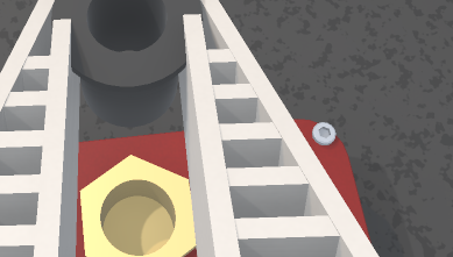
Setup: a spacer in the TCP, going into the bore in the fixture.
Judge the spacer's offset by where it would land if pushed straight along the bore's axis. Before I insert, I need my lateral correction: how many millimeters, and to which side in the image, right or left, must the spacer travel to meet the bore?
1.0 mm, right

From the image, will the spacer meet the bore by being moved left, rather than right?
No
